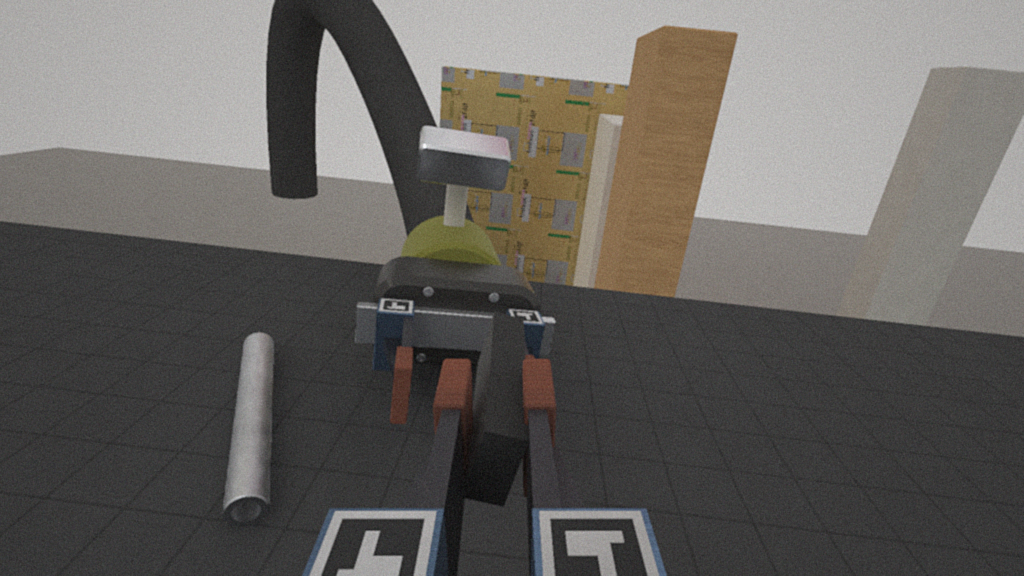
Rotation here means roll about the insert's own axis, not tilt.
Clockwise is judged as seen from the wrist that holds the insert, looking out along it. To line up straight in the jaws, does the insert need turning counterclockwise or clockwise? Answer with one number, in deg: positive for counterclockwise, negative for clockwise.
16
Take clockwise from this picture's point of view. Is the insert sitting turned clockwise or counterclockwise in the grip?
Clockwise
